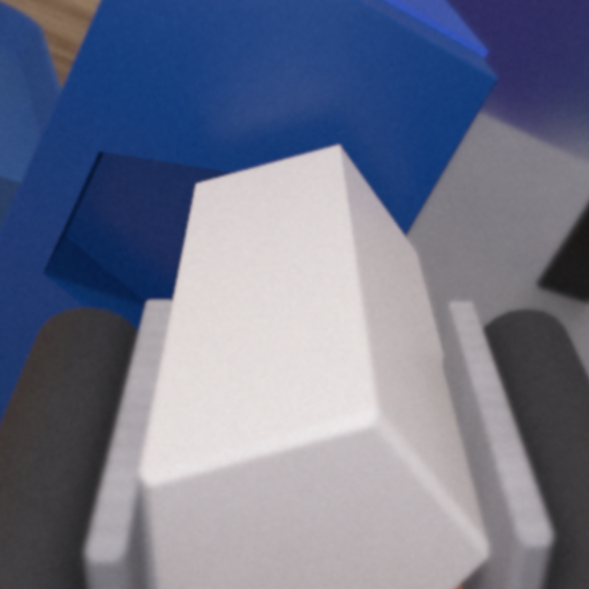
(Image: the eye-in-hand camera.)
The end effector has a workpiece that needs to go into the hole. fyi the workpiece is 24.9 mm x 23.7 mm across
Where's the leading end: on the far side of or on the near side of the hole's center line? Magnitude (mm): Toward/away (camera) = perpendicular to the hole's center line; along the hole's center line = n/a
Near side, 7 mm
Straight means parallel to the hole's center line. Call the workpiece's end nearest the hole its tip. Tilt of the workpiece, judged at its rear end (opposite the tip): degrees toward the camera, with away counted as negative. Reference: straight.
-4°
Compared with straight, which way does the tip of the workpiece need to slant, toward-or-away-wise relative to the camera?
Away from the camera
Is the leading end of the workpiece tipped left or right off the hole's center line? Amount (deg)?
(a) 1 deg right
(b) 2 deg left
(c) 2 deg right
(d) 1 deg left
b
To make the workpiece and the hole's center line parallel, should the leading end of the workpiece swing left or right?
Right
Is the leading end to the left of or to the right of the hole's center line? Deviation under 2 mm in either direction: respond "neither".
Right
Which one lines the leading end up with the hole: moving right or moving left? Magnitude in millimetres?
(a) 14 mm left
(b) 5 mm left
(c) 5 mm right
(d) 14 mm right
a
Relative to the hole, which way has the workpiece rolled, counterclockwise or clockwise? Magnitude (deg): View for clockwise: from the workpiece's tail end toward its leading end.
Counterclockwise, 26 deg
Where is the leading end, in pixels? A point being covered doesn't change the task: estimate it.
(297, 248)
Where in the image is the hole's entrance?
(165, 255)
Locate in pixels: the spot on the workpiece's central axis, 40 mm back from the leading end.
(305, 491)
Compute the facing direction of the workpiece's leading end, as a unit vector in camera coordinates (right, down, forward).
[-0.14, -0.47, 0.87]
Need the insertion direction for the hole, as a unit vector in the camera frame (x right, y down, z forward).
[-0.12, -0.40, 0.91]
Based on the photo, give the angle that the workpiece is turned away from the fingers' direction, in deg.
0 deg
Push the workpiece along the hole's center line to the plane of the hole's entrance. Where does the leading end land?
(298, 225)
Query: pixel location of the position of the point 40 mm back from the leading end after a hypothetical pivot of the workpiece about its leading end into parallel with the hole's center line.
(291, 458)
